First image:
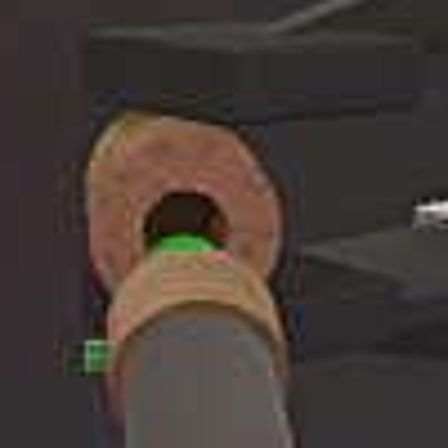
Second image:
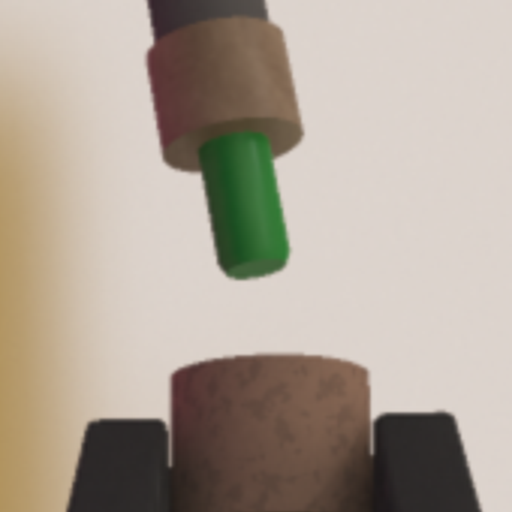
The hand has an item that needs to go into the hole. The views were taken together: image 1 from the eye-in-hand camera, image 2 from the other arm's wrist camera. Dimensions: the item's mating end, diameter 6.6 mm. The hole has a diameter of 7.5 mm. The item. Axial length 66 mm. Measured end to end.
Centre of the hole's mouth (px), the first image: (185, 232)
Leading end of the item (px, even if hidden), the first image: (183, 268)
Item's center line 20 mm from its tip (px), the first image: (198, 373)
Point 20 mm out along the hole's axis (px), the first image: (203, 287)
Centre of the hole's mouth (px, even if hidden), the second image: (269, 377)
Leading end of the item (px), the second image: (256, 269)
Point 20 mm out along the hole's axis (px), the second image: (264, 158)
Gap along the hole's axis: 10 mm
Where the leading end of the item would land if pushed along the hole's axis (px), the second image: (258, 379)
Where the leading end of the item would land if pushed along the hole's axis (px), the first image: (175, 242)
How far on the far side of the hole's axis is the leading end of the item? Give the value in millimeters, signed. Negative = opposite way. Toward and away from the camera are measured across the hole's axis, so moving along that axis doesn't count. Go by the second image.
1
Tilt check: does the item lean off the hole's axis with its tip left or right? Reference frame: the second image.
Right
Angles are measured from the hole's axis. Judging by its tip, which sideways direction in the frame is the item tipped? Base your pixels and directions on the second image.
Right
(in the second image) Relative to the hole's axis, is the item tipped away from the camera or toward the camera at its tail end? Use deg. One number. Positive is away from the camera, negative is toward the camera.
0.6
